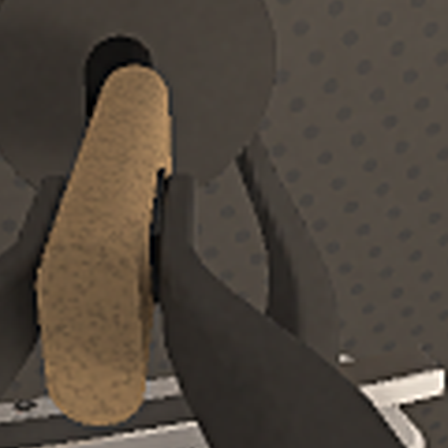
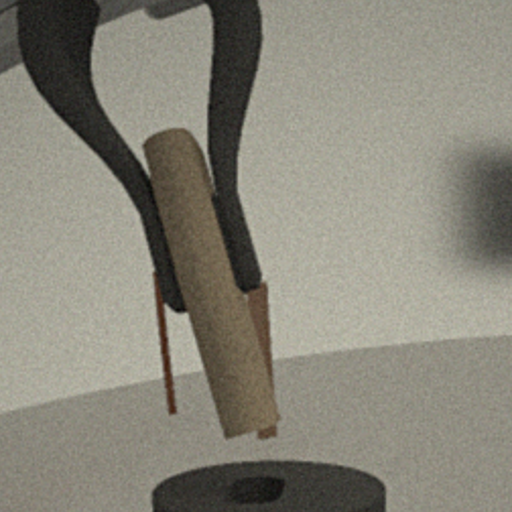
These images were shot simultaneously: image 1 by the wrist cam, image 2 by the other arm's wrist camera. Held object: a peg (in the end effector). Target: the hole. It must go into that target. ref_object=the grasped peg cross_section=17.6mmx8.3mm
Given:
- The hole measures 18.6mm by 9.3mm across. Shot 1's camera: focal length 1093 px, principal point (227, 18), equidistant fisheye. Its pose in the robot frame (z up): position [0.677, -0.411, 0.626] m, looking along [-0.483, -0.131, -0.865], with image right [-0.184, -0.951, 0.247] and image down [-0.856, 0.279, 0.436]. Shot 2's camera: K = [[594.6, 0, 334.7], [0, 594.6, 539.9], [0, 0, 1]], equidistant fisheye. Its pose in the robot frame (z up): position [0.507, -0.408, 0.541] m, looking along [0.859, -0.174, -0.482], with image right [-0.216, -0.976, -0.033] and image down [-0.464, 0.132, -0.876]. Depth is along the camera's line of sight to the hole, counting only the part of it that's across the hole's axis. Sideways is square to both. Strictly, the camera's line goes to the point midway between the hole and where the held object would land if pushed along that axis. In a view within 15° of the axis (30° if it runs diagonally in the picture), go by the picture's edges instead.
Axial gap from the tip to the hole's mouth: 10.3 mm
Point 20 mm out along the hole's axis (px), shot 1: (154, 162)
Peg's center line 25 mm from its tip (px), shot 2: (212, 286)
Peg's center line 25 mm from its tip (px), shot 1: (119, 211)
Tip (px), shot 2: (254, 429)
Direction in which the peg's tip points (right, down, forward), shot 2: [0.27, 0.93, 0.25]
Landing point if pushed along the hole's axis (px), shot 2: (256, 489)

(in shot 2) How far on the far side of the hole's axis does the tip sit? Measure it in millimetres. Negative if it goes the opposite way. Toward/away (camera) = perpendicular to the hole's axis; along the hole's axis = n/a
-0.3

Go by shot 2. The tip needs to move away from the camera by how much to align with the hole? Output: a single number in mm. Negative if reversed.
0.3
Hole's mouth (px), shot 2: (256, 489)
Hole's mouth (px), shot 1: (120, 102)

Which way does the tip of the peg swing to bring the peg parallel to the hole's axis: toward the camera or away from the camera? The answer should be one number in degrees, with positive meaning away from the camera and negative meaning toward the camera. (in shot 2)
6.8
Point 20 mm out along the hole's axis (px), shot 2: (254, 370)
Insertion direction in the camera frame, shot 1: [-0.29, -0.28, 0.91]
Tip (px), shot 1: (136, 133)
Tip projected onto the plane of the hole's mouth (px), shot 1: (120, 104)

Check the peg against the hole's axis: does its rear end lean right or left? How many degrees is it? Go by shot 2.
15.6° left

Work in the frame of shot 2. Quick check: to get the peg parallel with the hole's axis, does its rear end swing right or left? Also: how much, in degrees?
15.6° right

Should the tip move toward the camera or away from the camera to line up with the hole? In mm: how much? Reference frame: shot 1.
0.2 mm toward
